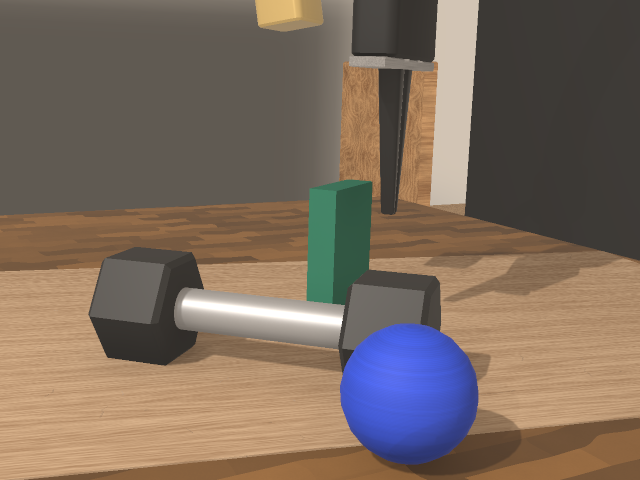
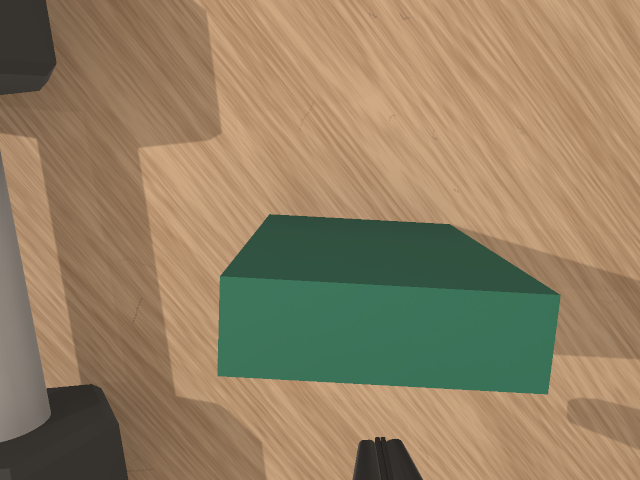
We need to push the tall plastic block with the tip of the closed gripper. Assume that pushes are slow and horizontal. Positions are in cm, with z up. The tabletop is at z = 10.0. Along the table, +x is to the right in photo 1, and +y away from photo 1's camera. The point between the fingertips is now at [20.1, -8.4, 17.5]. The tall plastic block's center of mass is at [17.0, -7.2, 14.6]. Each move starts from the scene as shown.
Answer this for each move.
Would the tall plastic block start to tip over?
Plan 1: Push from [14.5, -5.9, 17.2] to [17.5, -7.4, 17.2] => Yes.
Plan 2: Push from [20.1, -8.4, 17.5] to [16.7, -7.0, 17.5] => Yes.
